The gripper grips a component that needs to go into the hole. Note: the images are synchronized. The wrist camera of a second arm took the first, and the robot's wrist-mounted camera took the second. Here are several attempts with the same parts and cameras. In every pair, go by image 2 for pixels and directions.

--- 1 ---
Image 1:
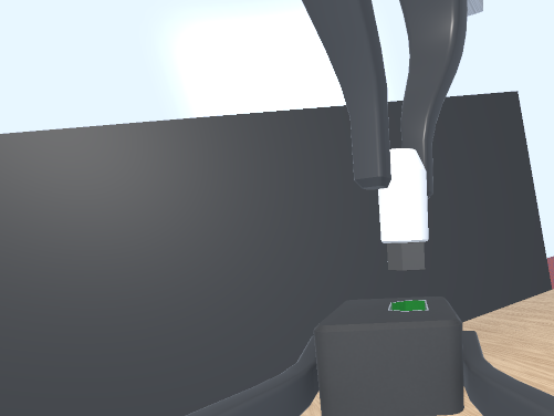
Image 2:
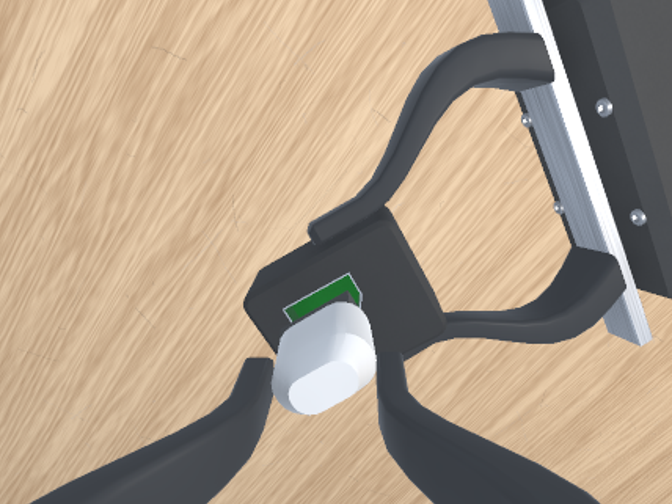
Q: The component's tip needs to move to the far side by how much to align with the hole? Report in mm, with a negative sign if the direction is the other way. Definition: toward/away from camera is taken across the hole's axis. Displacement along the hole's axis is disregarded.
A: 0

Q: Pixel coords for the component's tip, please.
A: (325, 325)

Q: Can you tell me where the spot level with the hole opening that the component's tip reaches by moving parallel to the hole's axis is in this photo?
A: (326, 308)

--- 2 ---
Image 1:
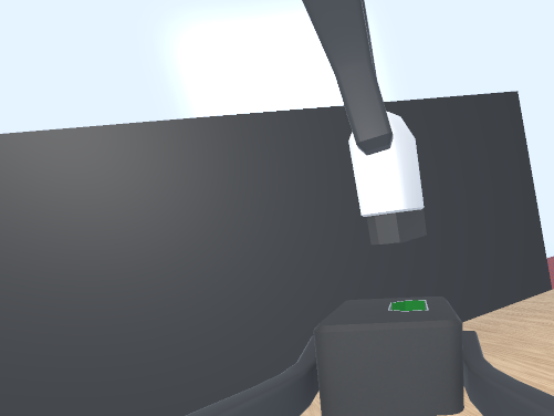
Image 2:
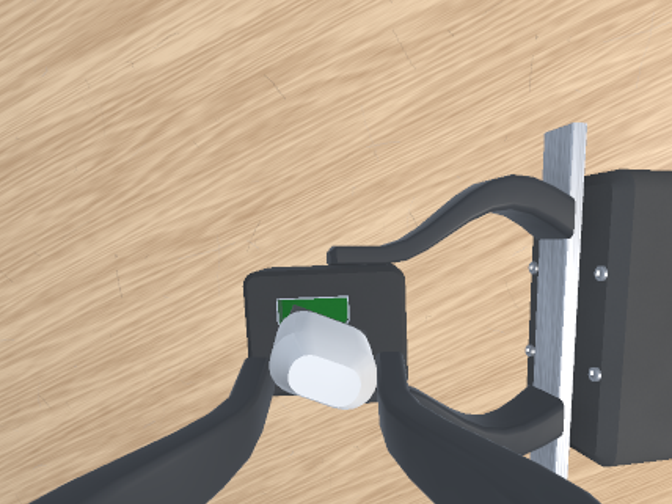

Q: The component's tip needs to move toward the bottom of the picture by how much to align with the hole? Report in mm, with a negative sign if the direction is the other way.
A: -2

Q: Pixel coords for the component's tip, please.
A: (322, 336)

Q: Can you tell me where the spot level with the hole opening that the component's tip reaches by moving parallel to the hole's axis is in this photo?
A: (328, 323)
